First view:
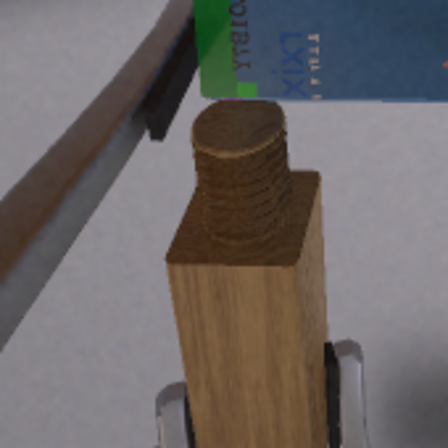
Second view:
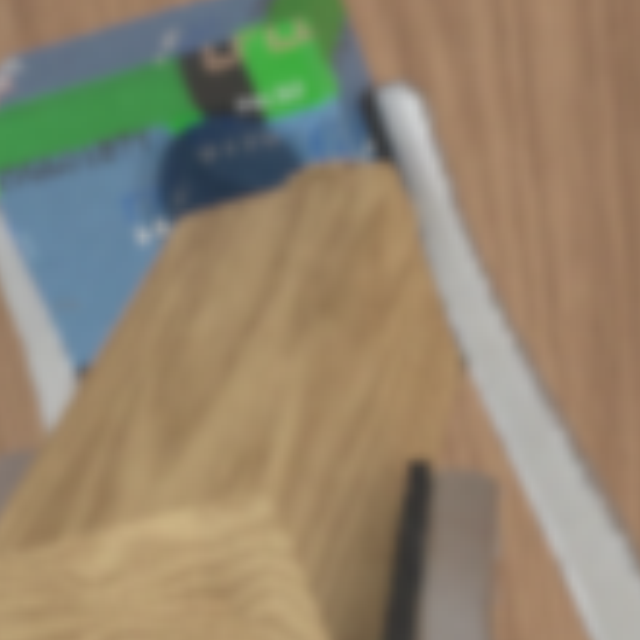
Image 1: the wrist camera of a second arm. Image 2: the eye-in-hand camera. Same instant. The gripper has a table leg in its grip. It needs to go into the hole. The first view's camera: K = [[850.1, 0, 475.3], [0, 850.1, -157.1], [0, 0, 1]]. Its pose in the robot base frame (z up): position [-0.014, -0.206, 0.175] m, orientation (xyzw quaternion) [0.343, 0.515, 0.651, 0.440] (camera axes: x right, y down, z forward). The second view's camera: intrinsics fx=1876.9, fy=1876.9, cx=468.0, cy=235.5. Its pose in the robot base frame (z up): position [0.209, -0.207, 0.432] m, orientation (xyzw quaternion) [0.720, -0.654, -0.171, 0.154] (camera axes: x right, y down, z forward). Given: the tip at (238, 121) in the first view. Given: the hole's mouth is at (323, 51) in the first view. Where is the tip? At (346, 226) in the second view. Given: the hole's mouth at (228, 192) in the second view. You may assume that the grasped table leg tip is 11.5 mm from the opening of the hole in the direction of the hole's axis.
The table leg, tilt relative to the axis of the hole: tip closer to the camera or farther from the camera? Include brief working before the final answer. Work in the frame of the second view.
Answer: Tip at (346, 226)
50 mm back along its center line: (264, 432)
If it were straight, that would be at (279, 488)
The difference has a component of 46.8 px closer to the camera
At about 10.4 px/mm, that's 46.8 / 10.4 = 4.5 mm
Its rear end leans asin(4.5 / 50) = 5° that way, so its tip points farther from the camera
=> Farther

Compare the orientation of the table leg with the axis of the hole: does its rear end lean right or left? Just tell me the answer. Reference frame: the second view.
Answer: Left

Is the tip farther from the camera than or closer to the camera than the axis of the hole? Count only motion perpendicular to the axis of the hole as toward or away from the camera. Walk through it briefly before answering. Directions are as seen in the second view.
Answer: The second view: tip at (346, 226), hole at (228, 192)
The first view: tip at (238, 121), hole at (323, 51)
Let g be the gap along the axis, d the offset away from the second view's camera, and s the offset to the right in the second view
s ≈ 13.3 mm
In the second view it looks -1.3 mm out along the axis: 0.44 g + 0.89 d - 0.06 s = -1.3
In the first view it looks 10.2 mm out along the axis: 0.88 g + 0.42 d + 0.2 s = 10.2
Solving: g = 11.6 mm, d = -6.3 mm
=> Closer

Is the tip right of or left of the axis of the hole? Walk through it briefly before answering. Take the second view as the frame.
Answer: Tip at (346, 226), hole at (228, 192)
Gap along the axis ≈ 11.5 mm
Pushed straight in, it lands at (358, 182)
Its miss has a component of 120.3 px right
Scale that way ≈ 9.02 px/mm
Offset = 120.3 / 9.02 = 13.3 mm
=> Right
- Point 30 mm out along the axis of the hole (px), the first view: (330, 204)
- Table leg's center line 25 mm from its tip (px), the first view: (249, 235)
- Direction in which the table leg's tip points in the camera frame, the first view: [0.01, -0.94, -0.35]
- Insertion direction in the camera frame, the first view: [0.00, -0.97, -0.25]
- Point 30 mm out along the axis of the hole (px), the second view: (176, 318)
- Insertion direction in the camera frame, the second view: [0.05, -0.43, 0.90]
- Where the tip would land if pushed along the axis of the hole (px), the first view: (233, 59)
